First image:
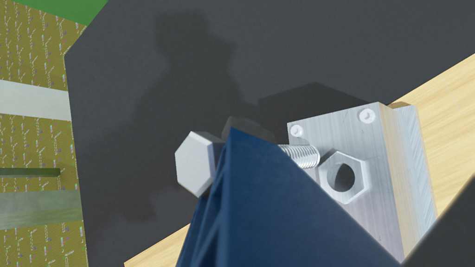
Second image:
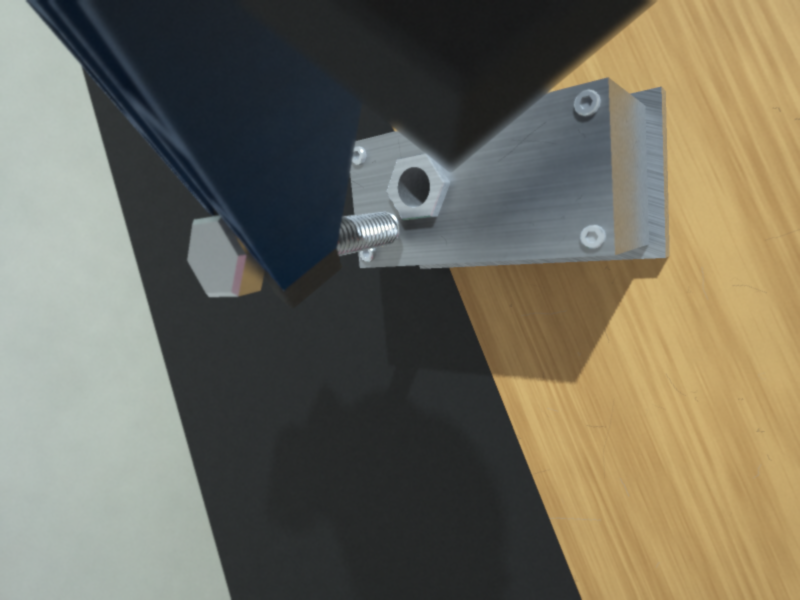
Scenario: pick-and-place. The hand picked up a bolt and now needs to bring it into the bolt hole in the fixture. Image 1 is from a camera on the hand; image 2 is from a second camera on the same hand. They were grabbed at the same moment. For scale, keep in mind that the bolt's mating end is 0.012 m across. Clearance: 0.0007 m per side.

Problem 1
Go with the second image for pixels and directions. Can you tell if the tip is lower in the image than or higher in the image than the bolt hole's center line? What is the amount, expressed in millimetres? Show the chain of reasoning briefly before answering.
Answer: Tip at [386, 228], bolt hole at [413, 187]
Gap along the axis ≈ 2.7 mm
Pushed straight in, it lands at [391, 228]
Its miss has a component of 40.5 px down in the image
Scale that way ≈ 2.93 px/mm
Offset = 40.5 / 2.93 = 13.8 mm
So: 13.8 mm lower
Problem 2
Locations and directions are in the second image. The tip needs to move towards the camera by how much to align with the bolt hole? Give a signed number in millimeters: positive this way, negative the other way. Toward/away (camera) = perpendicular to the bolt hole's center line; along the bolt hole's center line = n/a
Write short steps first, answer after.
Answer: The second image: tip at [386, 228], bolt hole at [413, 187]
The first image: tip at [309, 156], bolt hole at [340, 177]
Let g be the gap along the axis, d the offset away from the second image's camera, and s the offset downward in the second image
s ≈ 13.8 mm
In the second image it looks 8.8 mm out along the axis: 0.57 g + 0.82 d - 0.06 s = 8.8
In the first image it looks -10.3 mm across the axis (down is positive): -1.0 d - 0.03 s = -10.3
Solving: g = 2.7 mm, d = 9.9 mm
So: 9.9
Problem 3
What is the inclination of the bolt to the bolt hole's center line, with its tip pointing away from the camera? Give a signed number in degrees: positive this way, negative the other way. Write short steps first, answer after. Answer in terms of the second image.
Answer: If it were straight, the bolt would be seen about 38° from end-on
It's seen about 35° from end-on
Its rear end leans 38 - 35 = 3° towards the camera, so its tip points away from the camera
So: 3
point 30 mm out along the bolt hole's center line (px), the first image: [309, 178]
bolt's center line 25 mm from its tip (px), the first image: [278, 158]
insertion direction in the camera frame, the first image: [0.64, 0.09, 0.77]
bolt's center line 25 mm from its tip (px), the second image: [341, 236]
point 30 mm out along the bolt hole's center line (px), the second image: [354, 184]
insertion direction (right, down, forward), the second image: [0.59, -0.15, 0.79]
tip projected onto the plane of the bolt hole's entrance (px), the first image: [311, 156]
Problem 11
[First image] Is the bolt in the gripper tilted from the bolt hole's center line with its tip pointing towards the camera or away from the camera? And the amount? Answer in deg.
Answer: 3° towards
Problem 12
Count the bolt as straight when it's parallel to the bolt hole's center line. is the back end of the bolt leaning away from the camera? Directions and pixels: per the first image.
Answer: yes
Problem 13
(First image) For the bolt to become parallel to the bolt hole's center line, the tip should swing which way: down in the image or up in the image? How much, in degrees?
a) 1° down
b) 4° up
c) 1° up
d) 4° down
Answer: d
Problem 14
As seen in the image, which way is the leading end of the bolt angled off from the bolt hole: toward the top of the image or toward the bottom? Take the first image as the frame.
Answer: top
